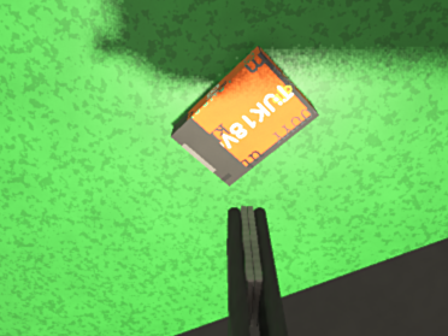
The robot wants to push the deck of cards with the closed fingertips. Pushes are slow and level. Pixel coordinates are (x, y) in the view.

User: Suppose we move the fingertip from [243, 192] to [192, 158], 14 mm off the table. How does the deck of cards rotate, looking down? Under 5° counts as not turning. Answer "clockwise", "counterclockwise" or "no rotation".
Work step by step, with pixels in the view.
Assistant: In the view, it goes mostly left.
The center of mass is at [242, 121].
The push's line passes below the center of mass.
Pushing left, below the center of mass, turns it clockwise.
Answer: clockwise
